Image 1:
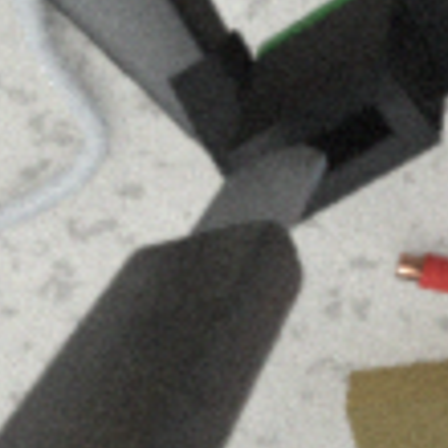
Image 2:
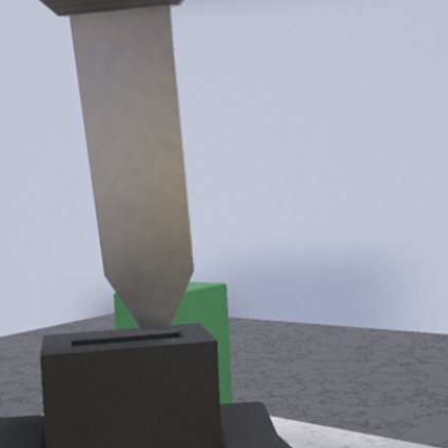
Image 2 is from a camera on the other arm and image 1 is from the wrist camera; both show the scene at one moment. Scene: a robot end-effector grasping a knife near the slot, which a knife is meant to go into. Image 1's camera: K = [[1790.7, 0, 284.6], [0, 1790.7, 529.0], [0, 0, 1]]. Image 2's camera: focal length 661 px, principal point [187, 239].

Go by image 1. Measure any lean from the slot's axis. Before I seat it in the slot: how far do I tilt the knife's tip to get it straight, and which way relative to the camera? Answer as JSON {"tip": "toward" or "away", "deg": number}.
{"tip": "toward", "deg": 12}
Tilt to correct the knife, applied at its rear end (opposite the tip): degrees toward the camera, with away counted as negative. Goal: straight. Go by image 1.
-12°
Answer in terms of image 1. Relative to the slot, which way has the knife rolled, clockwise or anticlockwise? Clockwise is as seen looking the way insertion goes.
clockwise
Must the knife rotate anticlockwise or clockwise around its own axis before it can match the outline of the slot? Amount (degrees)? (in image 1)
anticlockwise, 17 deg
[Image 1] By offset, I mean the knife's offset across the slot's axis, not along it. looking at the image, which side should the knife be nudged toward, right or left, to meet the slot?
right
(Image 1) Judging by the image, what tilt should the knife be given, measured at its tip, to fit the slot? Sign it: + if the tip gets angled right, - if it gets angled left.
-6°
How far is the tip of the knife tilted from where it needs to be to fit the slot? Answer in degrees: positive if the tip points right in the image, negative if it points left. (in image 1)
+6°
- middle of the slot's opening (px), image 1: [332, 149]
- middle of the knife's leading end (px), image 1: [289, 150]
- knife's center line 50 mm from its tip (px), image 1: [193, 307]
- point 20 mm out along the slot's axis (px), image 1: [312, 242]
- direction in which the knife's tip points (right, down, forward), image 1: [0.18, -0.47, 0.86]
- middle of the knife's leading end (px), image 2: [155, 328]
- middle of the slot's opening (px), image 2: [126, 337]
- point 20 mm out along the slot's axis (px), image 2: [118, 190]
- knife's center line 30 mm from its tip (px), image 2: [129, 97]
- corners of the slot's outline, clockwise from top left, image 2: [71, 338], [177, 330], [182, 336], [71, 346]
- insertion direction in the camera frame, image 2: [0.04, 1.00, 0.07]
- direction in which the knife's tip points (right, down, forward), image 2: [0.09, 0.95, 0.29]
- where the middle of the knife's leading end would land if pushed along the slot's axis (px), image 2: [156, 340]
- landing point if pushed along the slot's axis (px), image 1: [291, 143]
